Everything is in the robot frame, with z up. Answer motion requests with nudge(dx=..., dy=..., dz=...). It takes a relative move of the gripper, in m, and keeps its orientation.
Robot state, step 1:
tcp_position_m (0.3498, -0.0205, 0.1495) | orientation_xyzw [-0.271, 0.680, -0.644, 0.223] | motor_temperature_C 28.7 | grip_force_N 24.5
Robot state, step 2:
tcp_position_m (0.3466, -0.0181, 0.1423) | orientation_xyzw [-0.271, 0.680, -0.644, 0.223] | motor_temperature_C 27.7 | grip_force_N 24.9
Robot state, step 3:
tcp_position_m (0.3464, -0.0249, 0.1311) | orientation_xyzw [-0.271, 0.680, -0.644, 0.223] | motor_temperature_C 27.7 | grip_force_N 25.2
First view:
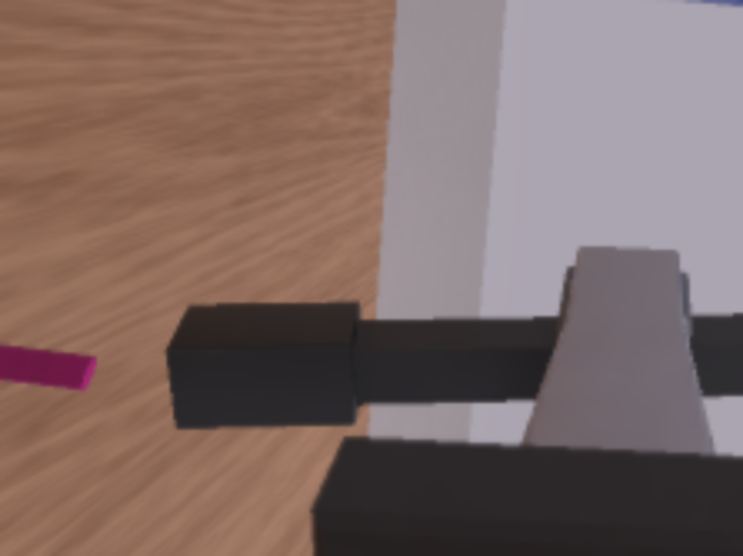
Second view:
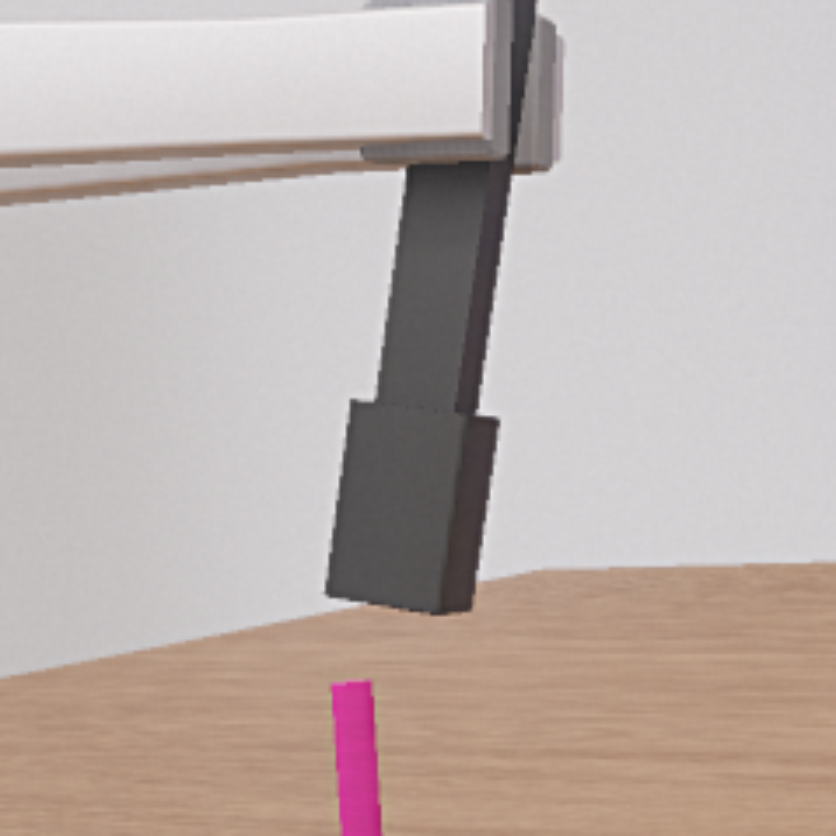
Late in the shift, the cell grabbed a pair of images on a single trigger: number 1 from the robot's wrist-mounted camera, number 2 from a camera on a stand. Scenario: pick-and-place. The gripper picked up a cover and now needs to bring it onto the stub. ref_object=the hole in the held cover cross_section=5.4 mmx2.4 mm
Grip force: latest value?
25.2 N

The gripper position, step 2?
(0.3466, -0.0181, 0.1423)
